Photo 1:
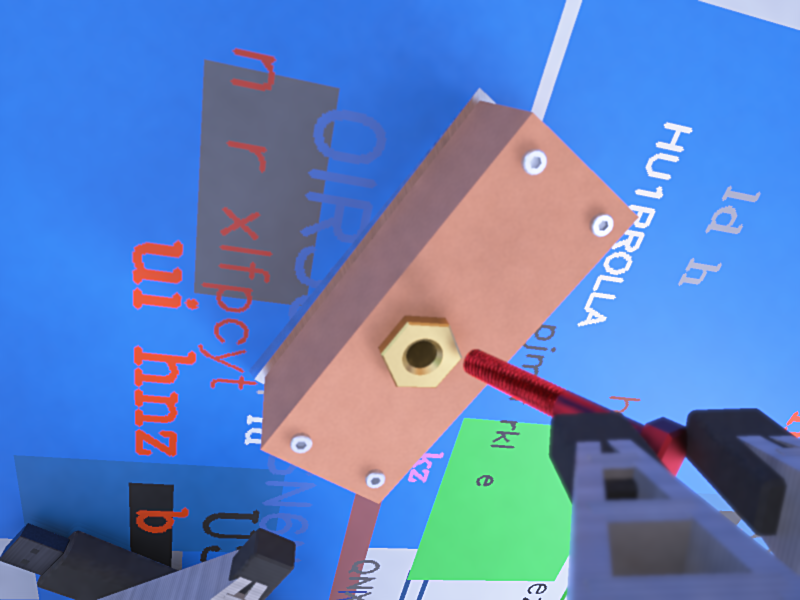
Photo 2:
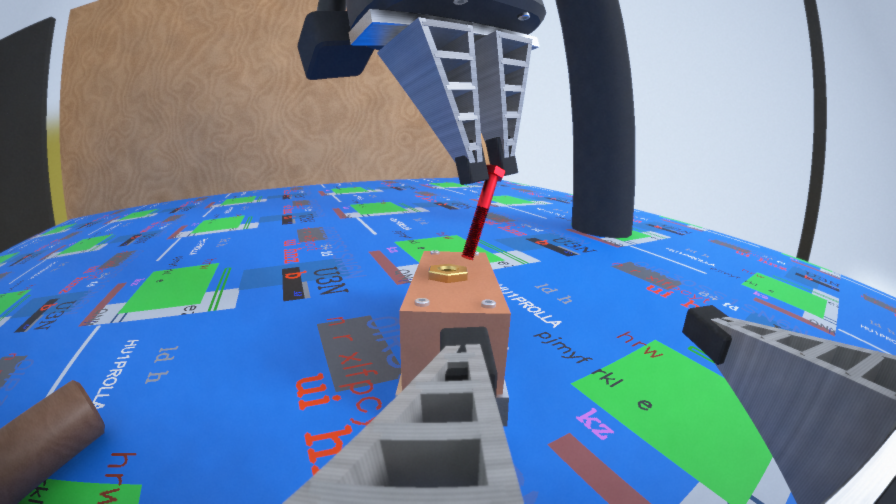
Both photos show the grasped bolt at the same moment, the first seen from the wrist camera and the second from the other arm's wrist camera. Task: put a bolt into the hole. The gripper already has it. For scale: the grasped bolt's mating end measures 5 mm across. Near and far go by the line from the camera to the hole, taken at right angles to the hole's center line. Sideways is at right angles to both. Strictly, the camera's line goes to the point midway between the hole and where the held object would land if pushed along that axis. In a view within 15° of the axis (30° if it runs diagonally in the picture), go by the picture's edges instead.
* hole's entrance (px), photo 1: (422, 357)
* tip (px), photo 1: (472, 361)
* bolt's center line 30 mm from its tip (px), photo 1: (624, 435)
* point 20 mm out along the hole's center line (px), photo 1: (454, 424)
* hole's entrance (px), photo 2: (448, 268)
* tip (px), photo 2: (467, 258)
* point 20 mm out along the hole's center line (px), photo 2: (449, 211)
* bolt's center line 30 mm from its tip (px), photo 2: (490, 184)
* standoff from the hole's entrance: 3 mm
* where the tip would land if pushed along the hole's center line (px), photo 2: (466, 265)
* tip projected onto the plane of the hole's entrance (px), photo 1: (467, 353)
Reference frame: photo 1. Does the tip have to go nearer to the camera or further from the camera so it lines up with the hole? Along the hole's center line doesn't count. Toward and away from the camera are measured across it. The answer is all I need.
nearer
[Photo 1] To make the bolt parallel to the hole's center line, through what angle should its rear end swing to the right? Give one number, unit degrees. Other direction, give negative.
-25.1
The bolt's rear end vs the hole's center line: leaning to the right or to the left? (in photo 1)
right
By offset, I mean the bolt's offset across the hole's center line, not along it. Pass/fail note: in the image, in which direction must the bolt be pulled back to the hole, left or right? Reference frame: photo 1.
Left
